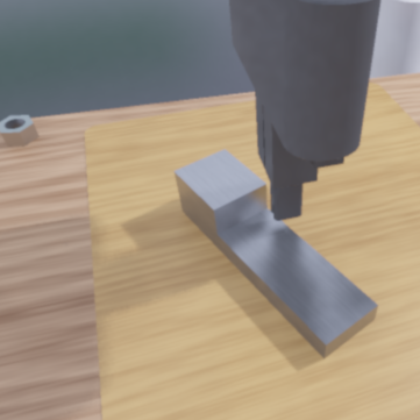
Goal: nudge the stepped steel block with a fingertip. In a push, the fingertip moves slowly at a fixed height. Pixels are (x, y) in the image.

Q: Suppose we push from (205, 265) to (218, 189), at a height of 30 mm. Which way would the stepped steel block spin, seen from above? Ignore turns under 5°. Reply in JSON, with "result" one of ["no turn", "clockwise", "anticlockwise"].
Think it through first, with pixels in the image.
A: In the image, it goes mostly up.
The center of mass is at (253, 232). Projected to the push's height, it's at (252, 214).
The push's line passes left of the center of mass.
Pushing up, left of the center of mass, turns it clockwise.
Answer: {"result": "clockwise"}
